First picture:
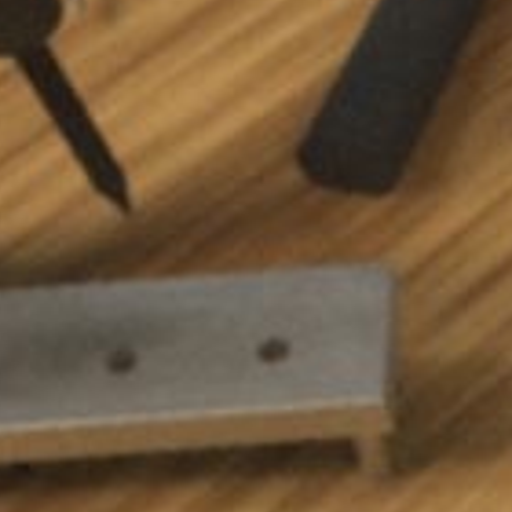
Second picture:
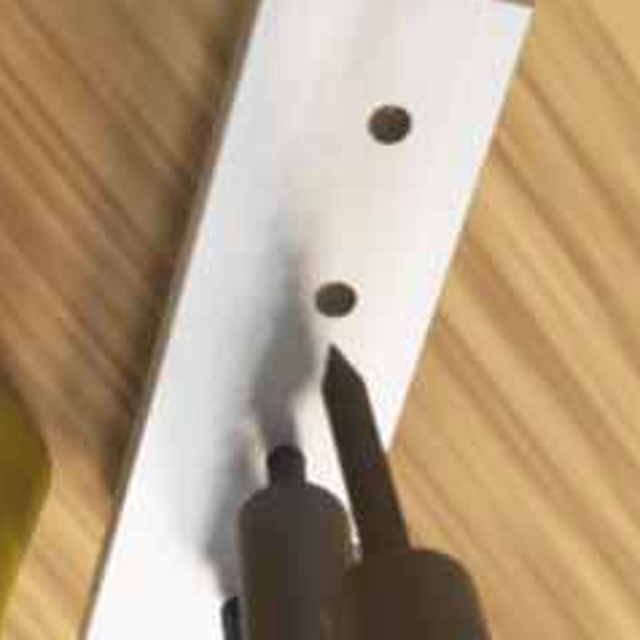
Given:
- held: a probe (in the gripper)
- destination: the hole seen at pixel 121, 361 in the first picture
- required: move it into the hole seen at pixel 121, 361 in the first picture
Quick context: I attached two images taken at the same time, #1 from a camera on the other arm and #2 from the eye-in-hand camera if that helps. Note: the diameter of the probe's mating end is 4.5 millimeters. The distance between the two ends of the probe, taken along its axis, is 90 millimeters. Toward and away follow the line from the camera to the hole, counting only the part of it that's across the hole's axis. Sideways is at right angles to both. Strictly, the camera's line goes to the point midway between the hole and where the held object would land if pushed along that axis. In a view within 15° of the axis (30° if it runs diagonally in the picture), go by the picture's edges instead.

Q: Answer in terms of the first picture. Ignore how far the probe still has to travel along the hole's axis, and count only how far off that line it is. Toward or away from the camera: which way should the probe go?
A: Toward the camera
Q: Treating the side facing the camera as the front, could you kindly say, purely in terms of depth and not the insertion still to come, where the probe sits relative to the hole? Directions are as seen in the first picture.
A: Behind it
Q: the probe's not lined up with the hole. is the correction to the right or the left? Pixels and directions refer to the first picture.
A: to the left
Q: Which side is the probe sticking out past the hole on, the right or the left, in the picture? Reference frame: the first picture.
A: right
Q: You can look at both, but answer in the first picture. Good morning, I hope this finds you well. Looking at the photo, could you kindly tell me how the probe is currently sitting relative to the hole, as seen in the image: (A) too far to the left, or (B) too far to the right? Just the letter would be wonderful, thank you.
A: B
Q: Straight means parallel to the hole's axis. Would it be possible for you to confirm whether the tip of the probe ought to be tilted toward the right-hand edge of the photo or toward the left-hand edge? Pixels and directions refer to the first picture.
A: It ought to be tilted toward the left-hand edge.
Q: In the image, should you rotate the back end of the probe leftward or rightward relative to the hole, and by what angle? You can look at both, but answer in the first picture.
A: Rightward, 6°
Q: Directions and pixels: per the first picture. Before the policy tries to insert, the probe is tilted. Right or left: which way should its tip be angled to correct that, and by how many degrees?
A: Left, 6 degrees
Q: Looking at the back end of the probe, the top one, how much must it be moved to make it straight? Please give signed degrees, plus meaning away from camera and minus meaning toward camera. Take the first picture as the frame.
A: +3°
